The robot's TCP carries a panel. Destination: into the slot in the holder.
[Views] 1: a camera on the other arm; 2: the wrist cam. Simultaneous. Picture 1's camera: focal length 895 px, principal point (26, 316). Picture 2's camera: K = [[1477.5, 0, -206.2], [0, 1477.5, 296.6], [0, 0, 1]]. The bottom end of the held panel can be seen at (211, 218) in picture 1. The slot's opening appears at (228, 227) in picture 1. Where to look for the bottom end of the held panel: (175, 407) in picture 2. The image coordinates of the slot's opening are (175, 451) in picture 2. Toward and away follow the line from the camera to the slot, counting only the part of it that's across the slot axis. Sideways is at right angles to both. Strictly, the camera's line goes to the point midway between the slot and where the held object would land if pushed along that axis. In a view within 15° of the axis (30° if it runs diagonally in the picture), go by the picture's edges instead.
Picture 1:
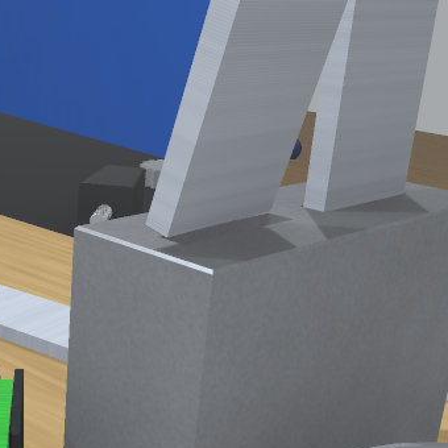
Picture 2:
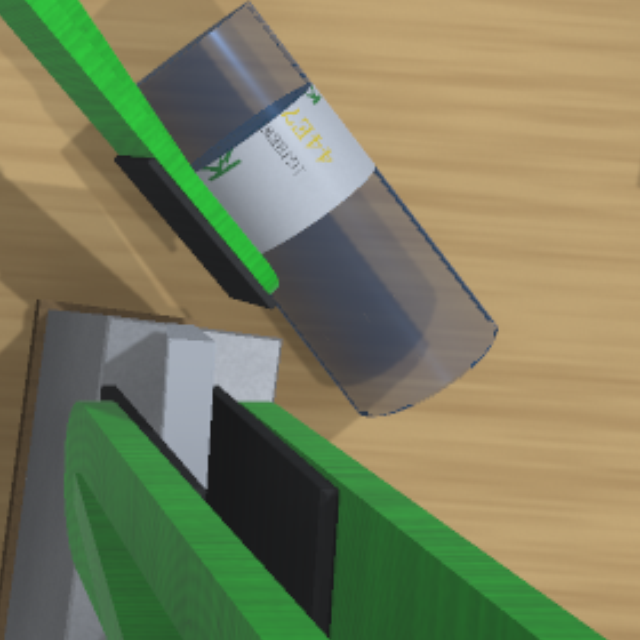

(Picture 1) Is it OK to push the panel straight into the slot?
Not yet. Tilt the panel's back end 11.5 degrees to the left and 7.8 degrees away from the viewer, pivoting on its tip. Turn it 3.8 degrees clockwise, as seen from its back end. Shift the panel 2.7 mm to the right and 6.3 mm away from the viewer. Then push it straight in.
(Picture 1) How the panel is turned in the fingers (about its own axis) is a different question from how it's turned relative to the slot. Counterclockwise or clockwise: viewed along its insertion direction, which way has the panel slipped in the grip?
It has slipped clockwise in the grip.
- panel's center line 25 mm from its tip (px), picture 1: (267, 46)
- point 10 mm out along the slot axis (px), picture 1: (236, 161)
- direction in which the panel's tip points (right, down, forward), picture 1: [-0.19, 0.84, 0.51]
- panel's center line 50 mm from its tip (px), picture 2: (177, 437)
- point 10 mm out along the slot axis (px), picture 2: (193, 458)
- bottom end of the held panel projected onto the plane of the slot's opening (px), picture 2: (170, 406)
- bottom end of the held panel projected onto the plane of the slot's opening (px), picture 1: (209, 236)
